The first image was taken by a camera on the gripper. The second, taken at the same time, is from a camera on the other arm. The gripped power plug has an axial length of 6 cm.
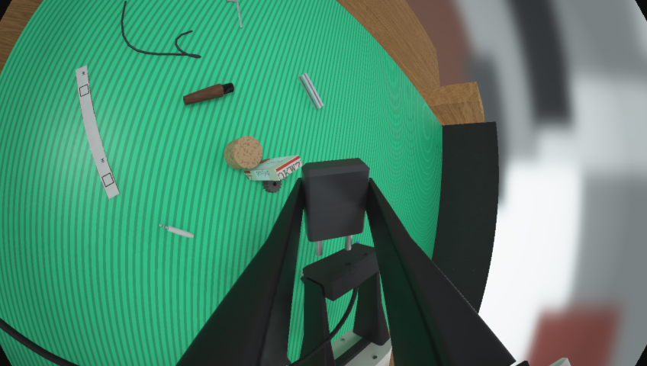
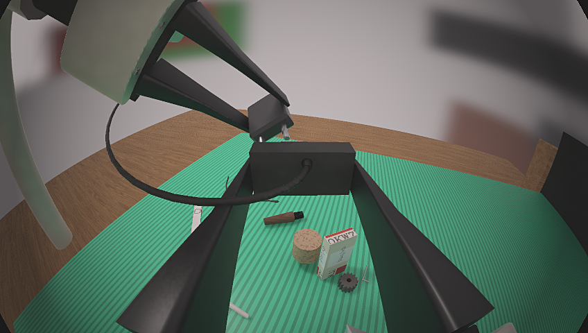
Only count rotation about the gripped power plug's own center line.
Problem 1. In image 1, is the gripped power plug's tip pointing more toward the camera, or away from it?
Away
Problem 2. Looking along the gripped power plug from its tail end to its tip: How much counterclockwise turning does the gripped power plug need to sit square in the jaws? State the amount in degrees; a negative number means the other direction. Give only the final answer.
-15
